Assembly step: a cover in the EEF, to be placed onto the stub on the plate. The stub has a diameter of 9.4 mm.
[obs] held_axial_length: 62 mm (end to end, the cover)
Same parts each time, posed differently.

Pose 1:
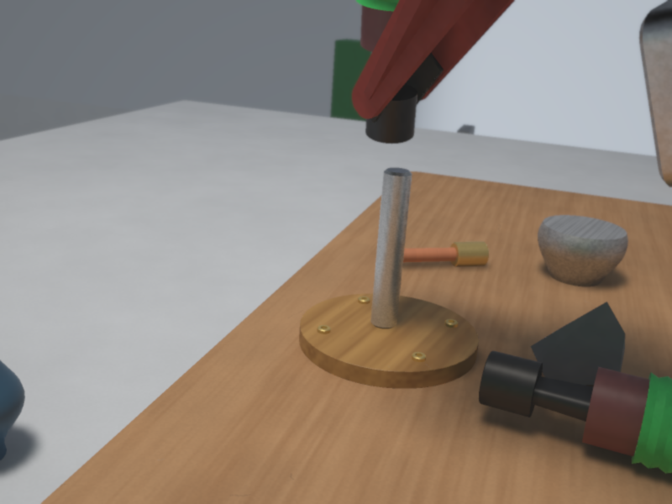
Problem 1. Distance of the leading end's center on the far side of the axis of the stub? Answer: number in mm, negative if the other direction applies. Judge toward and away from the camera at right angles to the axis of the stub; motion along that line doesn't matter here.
+3.4

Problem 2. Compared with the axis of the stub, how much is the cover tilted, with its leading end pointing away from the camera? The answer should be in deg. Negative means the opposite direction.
+14.3

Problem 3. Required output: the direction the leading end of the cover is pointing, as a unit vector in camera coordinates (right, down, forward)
[-0.02, 0.83, 0.56]

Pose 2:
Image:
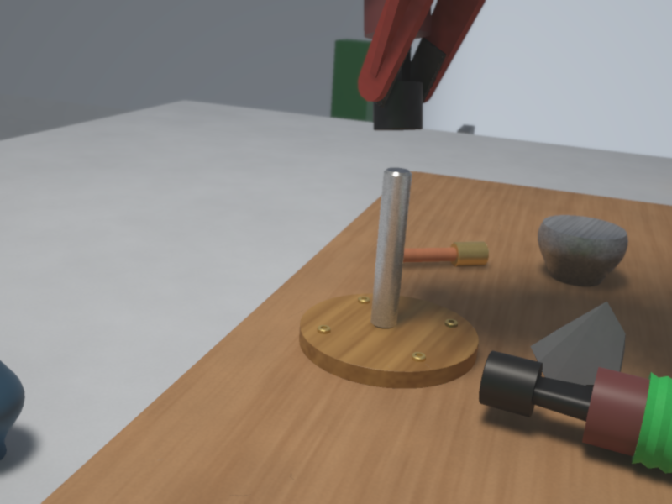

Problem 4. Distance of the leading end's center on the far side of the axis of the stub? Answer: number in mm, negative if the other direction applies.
+0.8

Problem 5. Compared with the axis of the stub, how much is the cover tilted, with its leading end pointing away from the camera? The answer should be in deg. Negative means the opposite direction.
-11.2

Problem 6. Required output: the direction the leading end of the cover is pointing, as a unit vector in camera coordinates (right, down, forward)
[0.02, 0.99, 0.14]

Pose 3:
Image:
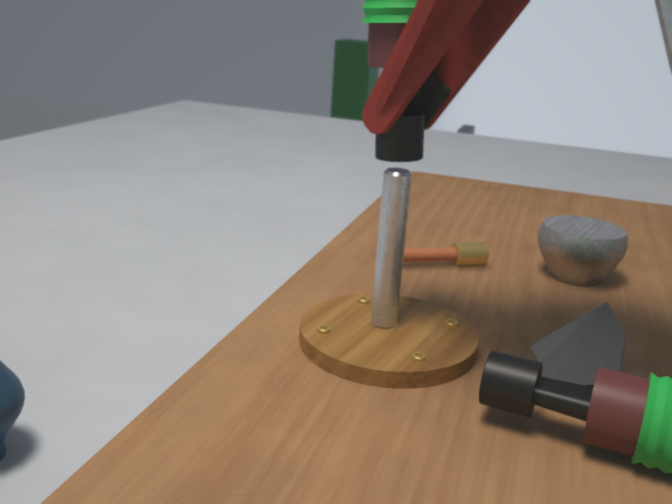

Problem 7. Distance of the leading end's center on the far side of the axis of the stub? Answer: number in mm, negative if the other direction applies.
+4.1

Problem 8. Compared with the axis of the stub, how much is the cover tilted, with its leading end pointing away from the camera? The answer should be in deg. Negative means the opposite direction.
-1.0

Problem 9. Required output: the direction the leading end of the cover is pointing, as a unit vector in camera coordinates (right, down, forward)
[0.00, 0.95, 0.31]

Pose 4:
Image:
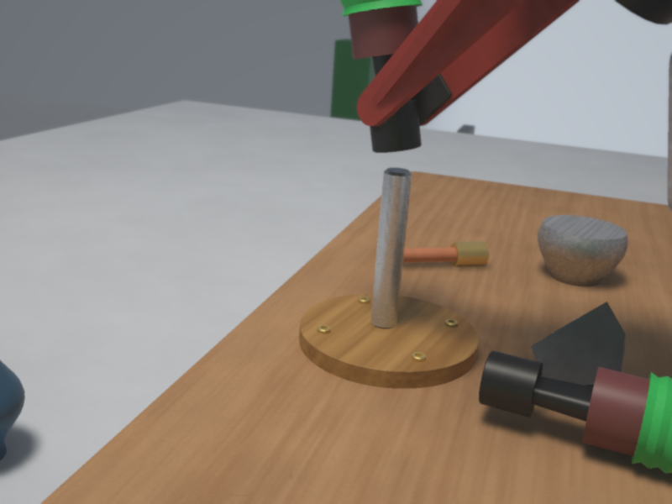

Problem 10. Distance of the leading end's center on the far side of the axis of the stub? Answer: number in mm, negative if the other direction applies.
-1.0

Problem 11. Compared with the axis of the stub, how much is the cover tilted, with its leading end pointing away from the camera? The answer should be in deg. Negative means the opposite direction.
-3.9

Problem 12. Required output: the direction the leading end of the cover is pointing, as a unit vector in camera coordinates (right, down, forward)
[0.13, 0.96, 0.25]

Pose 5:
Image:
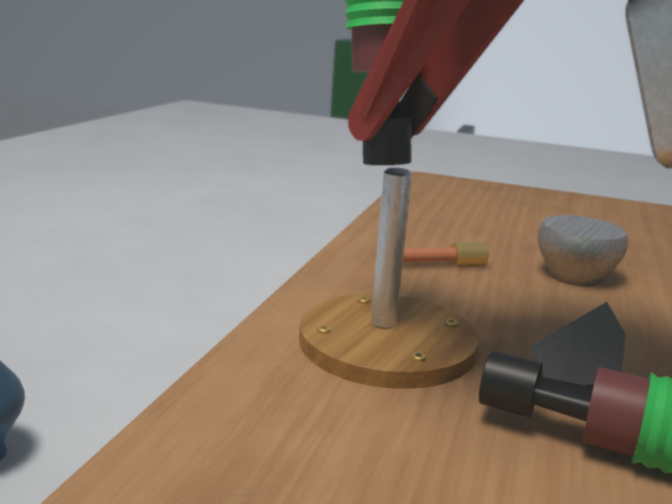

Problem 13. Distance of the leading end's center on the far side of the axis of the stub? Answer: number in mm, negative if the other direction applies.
+0.6

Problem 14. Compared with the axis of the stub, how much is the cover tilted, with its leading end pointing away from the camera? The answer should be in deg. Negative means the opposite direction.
-6.7

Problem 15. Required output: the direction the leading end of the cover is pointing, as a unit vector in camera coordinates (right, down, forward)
[0.03, 0.98, 0.22]

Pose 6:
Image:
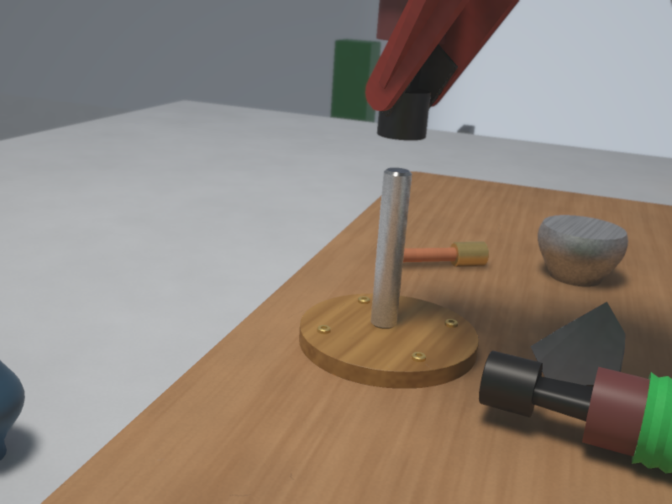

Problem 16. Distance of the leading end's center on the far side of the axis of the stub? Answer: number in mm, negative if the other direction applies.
0.0

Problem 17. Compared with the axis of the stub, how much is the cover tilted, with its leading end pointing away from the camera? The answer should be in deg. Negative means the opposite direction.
0.0

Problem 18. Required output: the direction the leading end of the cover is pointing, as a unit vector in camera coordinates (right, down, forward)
[-0.07, 0.94, 0.34]

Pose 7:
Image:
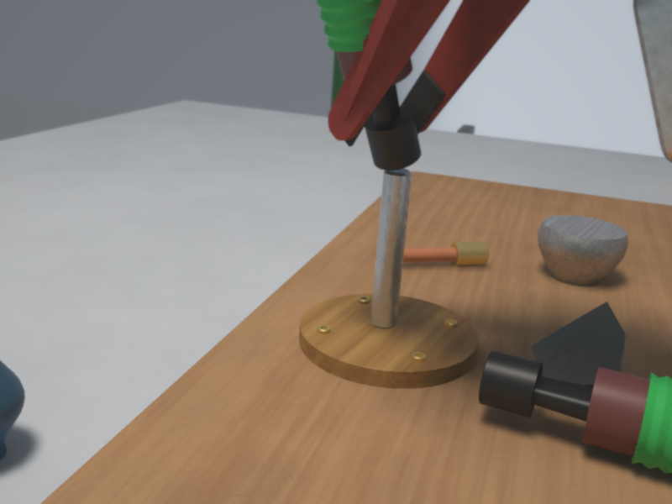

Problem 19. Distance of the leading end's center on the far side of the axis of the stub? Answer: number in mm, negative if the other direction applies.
+1.6

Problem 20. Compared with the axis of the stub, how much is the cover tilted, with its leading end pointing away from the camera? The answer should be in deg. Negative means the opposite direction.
+18.6

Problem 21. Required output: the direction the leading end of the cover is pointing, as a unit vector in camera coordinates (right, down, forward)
[0.24, 0.78, 0.58]

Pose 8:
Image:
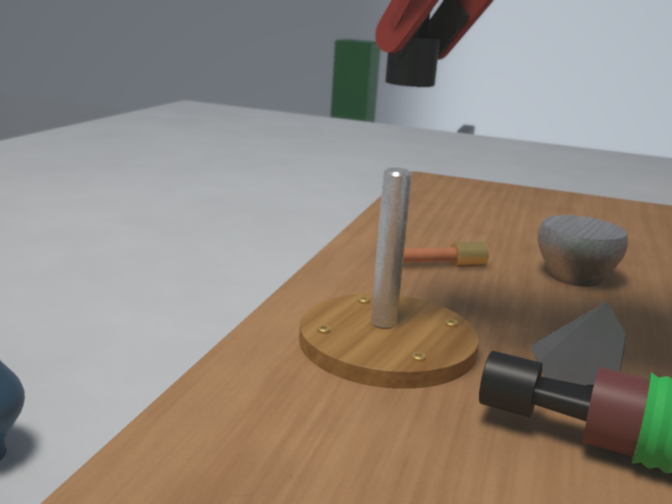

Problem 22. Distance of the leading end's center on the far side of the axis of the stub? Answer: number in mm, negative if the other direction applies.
+3.6

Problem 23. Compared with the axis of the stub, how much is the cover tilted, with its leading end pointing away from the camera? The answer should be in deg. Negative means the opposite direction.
-0.3

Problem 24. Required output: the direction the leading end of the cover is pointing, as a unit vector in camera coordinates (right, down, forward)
[-0.07, 0.94, 0.33]
